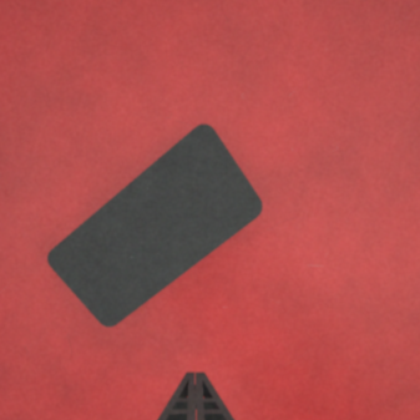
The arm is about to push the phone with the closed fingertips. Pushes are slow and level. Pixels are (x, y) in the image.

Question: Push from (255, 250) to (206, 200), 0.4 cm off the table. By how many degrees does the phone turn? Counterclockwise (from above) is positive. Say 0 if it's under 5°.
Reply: 20
